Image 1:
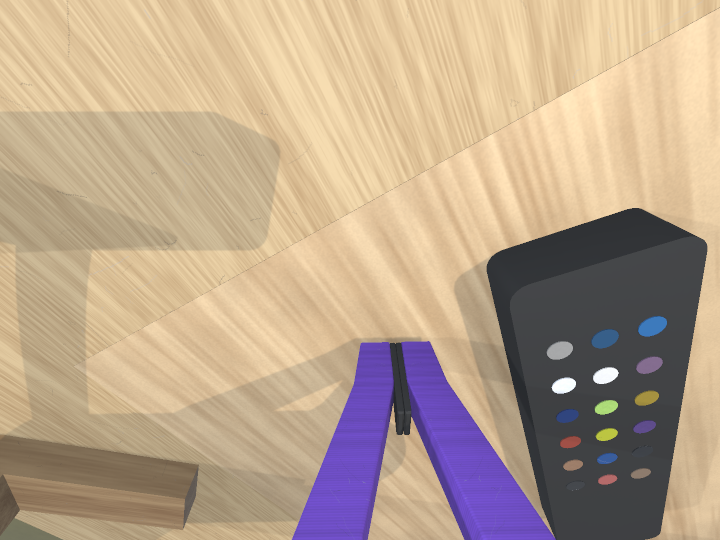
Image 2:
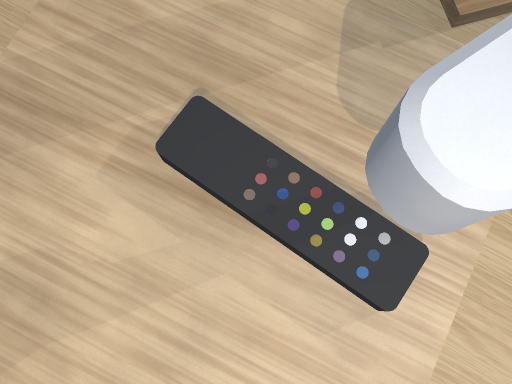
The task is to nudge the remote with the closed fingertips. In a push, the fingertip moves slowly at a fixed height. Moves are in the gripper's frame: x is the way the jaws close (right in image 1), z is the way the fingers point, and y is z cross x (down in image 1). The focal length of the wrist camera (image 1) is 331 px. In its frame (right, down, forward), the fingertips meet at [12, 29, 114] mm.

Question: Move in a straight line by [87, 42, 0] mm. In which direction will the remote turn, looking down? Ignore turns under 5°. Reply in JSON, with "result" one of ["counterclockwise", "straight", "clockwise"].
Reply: {"result": "clockwise"}
